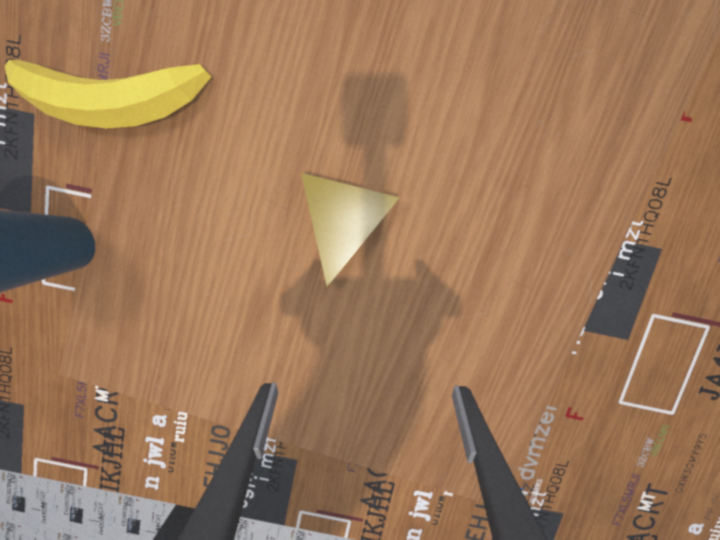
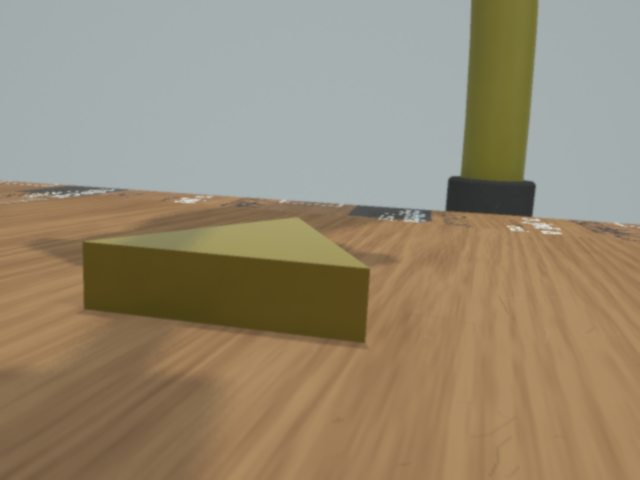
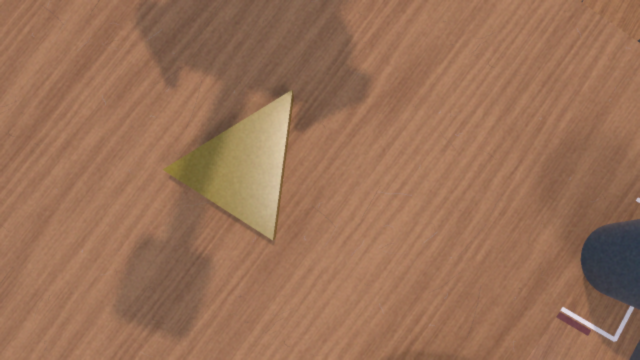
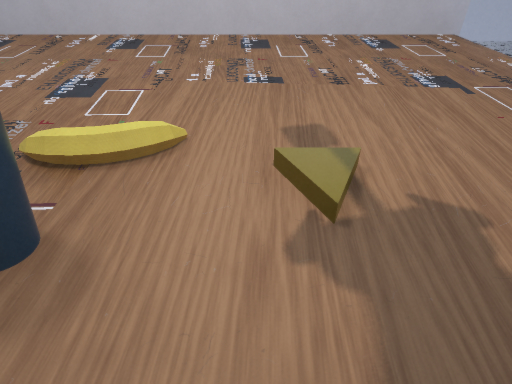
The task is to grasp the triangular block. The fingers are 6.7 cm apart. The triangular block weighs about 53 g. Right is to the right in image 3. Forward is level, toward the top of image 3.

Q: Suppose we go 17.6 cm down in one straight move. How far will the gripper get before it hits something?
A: About 15.6 cm
